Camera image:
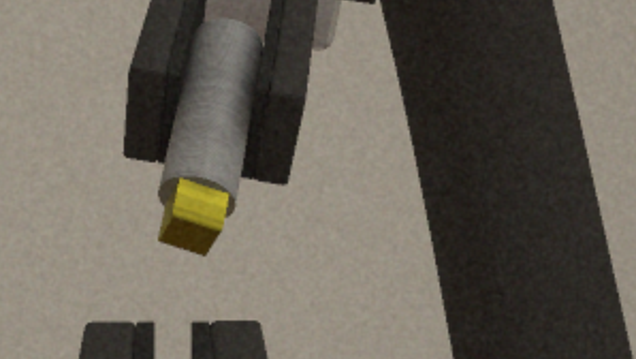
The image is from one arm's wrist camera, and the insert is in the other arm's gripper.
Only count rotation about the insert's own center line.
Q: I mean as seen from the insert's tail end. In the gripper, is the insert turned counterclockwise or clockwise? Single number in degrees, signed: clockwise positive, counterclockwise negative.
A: -14

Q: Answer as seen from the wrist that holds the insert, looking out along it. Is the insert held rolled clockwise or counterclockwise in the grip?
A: counterclockwise

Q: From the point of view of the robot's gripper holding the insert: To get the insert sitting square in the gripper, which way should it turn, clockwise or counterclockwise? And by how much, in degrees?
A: clockwise, 14°

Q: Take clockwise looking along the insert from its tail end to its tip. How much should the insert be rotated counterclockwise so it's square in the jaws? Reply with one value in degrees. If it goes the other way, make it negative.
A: -14

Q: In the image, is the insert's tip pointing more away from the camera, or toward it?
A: toward
